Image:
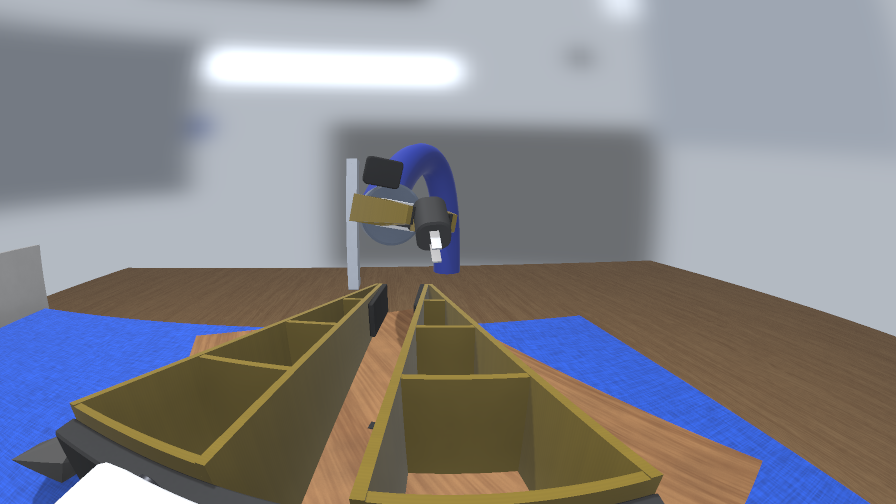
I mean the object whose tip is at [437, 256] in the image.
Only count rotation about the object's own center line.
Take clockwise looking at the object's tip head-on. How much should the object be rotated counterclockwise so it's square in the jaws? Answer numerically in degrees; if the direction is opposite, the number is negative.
-19.0
